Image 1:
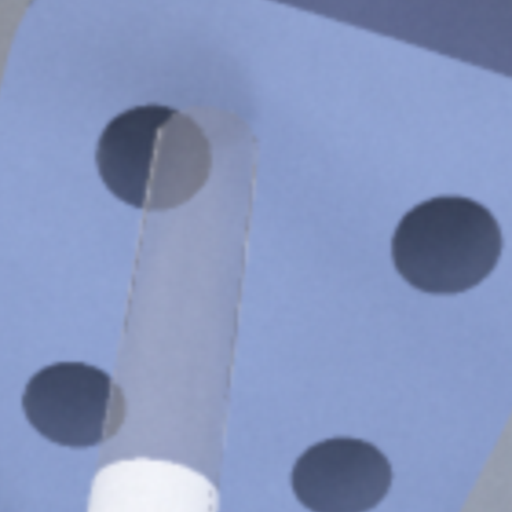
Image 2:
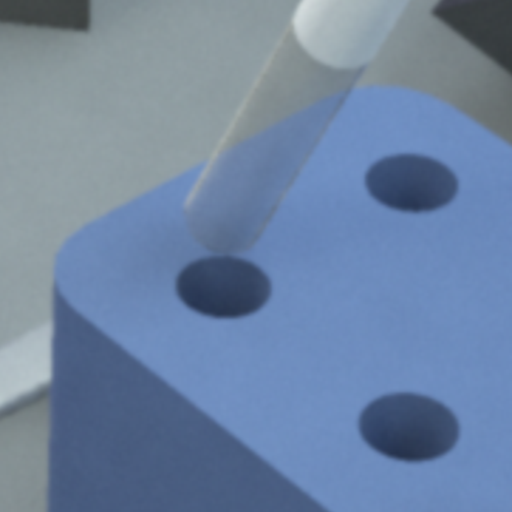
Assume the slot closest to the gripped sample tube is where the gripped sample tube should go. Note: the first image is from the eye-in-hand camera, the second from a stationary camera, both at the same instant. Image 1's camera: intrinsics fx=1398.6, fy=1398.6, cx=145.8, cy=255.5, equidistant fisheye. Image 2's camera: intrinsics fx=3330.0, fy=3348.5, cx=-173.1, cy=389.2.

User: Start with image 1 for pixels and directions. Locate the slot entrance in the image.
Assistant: x=153, y=158

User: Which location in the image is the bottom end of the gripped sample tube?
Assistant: x=208, y=139

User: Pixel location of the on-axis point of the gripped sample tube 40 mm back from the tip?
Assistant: x=158, y=474

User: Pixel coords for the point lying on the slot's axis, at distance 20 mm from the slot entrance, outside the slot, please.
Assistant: x=139, y=246

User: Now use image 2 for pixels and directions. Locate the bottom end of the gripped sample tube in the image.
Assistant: x=220, y=222

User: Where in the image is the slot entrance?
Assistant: x=223, y=286

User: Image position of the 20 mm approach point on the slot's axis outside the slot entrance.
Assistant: x=232, y=165

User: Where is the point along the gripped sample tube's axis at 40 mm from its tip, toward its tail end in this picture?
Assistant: x=330, y=41

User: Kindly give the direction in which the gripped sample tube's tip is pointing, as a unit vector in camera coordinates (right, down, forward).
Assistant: [-0.23, 0.50, 0.83]

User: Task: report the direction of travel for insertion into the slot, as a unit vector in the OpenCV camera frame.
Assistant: [0.02, 0.74, 0.67]

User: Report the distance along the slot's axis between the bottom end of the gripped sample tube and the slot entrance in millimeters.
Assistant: 4.5 mm

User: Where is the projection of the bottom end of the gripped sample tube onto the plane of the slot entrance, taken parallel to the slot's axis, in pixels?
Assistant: x=218, y=249

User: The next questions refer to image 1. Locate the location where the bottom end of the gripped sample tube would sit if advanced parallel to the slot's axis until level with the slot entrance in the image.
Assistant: x=209, y=122

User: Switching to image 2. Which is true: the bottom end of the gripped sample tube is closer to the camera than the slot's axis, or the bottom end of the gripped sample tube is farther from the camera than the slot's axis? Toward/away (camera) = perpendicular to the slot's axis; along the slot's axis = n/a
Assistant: Farther

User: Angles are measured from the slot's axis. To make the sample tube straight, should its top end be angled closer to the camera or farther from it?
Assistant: It should be angled farther from the camera.

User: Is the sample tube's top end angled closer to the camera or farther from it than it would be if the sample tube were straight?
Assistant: It's angled closer to the camera.

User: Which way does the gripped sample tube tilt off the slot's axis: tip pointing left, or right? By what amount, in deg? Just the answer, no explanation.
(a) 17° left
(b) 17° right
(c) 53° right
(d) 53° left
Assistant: a
